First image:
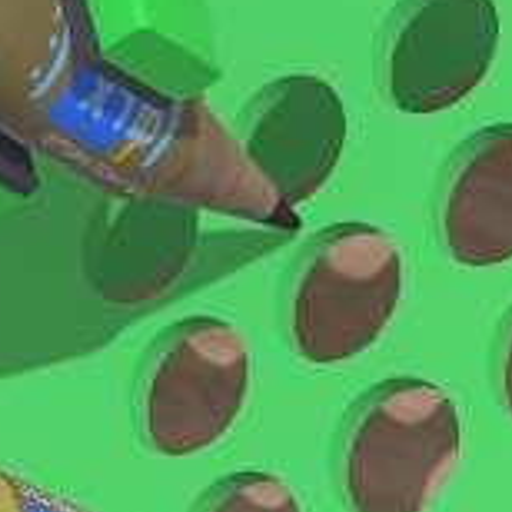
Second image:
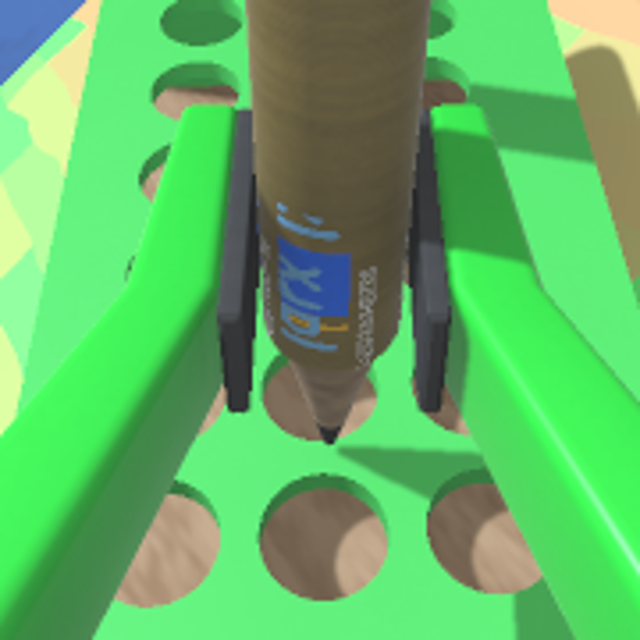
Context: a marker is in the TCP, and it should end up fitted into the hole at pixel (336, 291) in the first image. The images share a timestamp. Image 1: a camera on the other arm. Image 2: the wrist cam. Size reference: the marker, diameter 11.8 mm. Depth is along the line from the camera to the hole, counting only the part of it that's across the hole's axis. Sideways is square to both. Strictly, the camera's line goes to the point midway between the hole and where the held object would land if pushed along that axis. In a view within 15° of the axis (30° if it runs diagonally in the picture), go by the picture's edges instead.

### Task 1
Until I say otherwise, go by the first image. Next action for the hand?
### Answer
Shift the marker 0.29 cm toward the bottom of the picture and 0.63 cm to the near side. Then slide it straight in.
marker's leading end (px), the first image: (296, 224)
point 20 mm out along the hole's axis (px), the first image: (201, 208)
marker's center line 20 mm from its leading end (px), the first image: (155, 136)
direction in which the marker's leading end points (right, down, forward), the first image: [0.54, 0.32, 0.78]
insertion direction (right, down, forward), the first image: [0.52, 0.31, 0.80]
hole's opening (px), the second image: (319, 388)
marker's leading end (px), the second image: (329, 440)
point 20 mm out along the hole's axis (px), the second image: (317, 267)
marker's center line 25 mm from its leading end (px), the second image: (332, 287)
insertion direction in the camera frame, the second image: [0.00, 0.74, 0.68]
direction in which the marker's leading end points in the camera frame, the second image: [-0.01, 0.72, 0.69]
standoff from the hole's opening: 0.14 cm
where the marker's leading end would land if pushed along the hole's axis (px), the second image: (329, 447)
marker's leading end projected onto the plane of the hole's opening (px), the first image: (305, 230)
